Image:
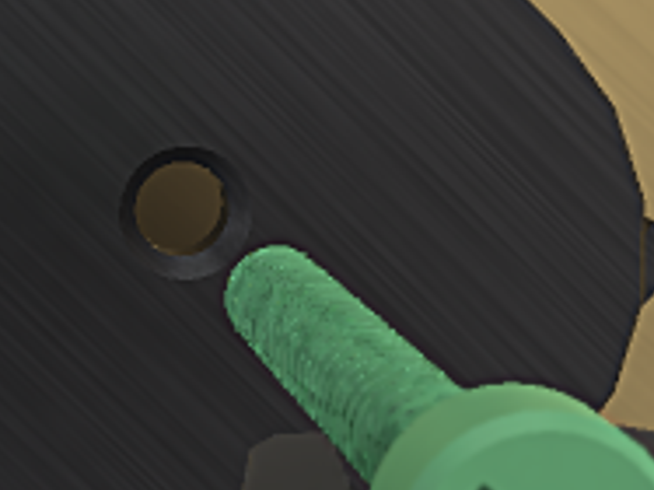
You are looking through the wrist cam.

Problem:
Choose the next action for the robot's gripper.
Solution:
It's lined up and straight, so guide it straight in.
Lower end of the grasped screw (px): (274,296)
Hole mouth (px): (185,212)
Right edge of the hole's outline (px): (232,212)
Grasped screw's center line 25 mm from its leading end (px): (427,447)
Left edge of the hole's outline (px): (138,213)
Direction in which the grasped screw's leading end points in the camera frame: [-0.06, -0.05, 1.00]
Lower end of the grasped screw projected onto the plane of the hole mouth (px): (187,212)
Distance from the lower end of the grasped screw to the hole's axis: 0 mm
